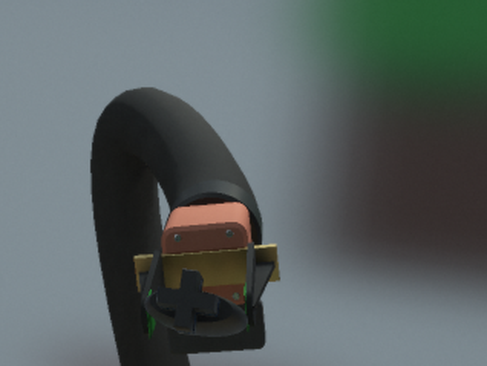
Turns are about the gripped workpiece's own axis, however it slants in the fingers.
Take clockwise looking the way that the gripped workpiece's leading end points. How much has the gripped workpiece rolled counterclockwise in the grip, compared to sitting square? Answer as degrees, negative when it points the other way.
+13
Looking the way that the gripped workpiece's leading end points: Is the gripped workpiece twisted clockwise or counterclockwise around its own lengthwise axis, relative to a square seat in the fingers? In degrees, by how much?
Counterclockwise, 13°
